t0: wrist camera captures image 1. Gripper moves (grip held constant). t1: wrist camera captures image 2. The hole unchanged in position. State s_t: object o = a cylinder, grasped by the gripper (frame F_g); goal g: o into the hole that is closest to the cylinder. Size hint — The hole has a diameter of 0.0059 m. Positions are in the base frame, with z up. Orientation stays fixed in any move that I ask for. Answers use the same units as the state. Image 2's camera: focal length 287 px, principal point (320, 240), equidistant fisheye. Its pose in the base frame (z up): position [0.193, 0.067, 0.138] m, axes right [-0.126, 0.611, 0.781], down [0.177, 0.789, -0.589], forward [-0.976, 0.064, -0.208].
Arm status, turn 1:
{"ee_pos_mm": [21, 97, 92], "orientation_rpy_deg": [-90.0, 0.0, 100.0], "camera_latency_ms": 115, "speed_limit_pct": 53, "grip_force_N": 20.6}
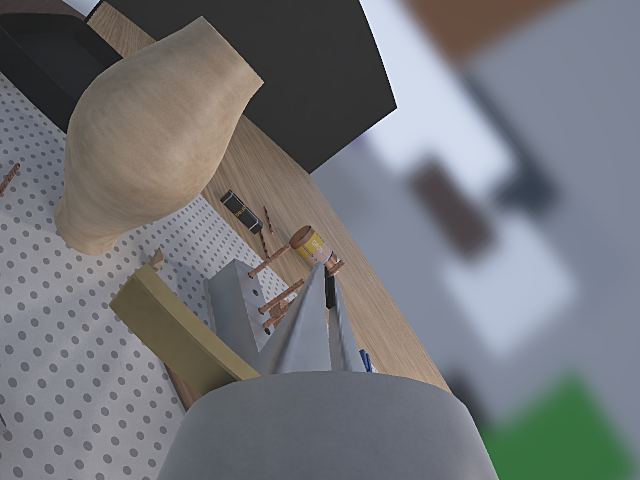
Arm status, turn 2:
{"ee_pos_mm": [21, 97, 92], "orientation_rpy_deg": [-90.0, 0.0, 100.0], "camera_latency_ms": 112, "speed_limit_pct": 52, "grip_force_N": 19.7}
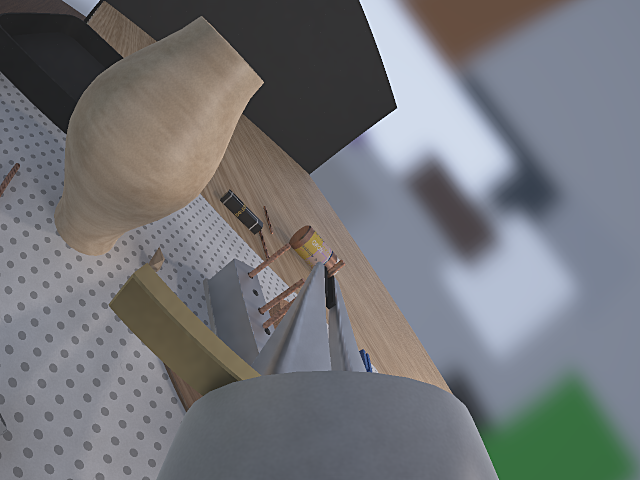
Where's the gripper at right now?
[21, 97, 92]
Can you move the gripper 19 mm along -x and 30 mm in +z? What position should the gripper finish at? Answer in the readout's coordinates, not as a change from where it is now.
[2, 97, 122]
